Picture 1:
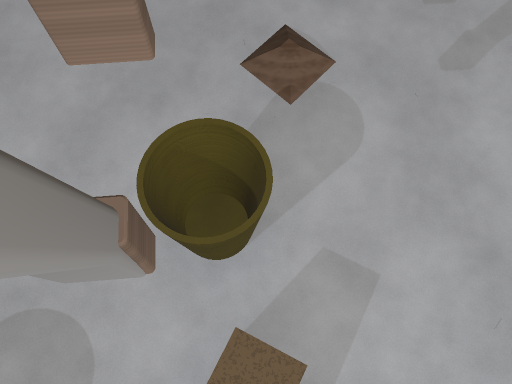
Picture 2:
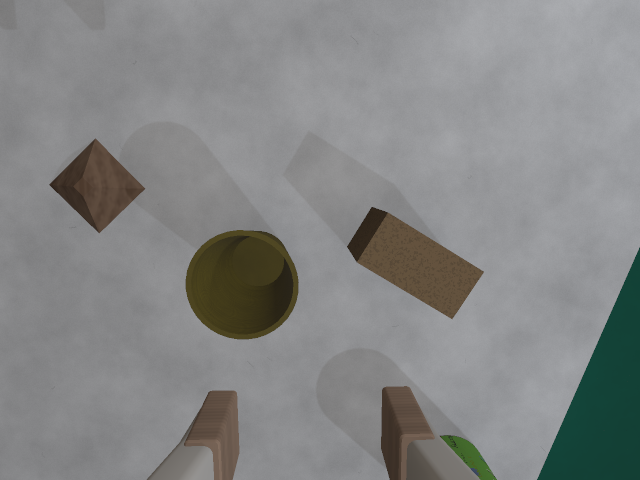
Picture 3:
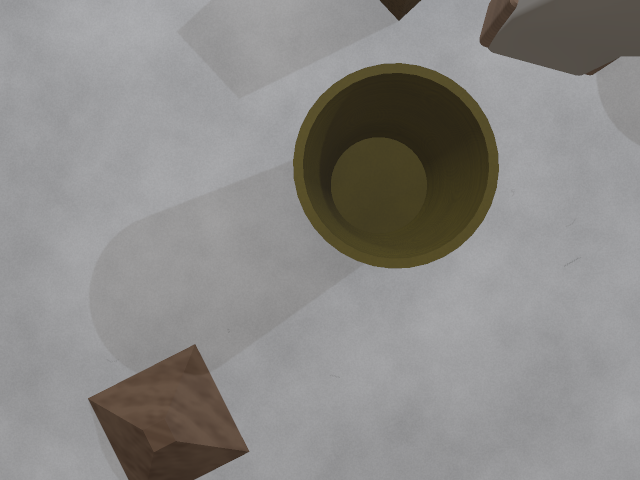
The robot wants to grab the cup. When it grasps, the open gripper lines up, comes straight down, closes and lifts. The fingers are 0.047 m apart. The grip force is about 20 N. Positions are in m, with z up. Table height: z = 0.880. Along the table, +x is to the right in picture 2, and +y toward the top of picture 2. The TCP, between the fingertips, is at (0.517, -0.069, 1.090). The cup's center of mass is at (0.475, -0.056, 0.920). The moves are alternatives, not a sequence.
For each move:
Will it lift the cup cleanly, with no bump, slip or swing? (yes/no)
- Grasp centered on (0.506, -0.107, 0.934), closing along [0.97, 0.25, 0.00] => no
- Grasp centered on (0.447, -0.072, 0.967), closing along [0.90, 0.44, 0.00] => no
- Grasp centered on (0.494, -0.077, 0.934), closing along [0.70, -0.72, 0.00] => yes
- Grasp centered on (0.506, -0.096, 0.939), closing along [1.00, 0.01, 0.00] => no
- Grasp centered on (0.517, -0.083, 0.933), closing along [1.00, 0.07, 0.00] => no
